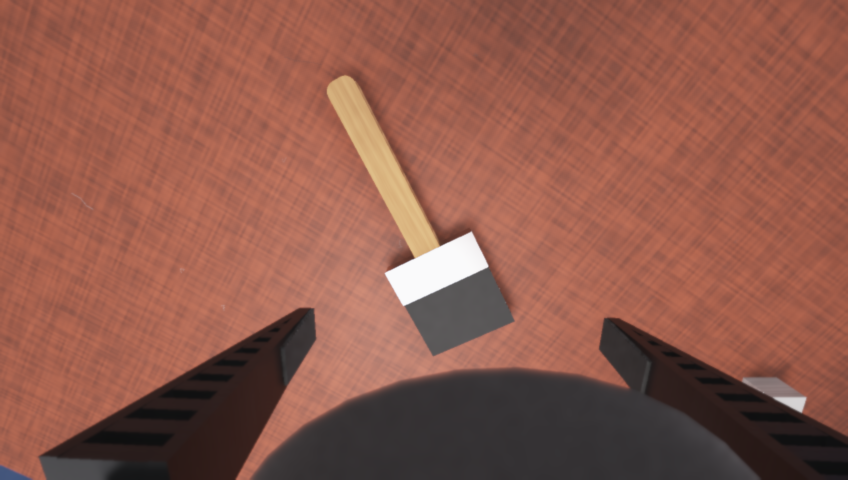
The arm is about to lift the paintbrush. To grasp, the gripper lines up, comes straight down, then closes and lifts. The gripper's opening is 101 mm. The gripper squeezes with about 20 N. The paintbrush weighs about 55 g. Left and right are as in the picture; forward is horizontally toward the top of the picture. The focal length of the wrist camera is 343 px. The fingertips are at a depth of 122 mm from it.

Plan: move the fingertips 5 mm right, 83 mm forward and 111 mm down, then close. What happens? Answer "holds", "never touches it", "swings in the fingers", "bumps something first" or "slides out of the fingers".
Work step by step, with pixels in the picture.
Open fingertips: [373, 109] and [540, 113]
Their height above the table: 6 mm
Way in: a finger hits the paintbrush at [370, 119].
Answer: bumps something first
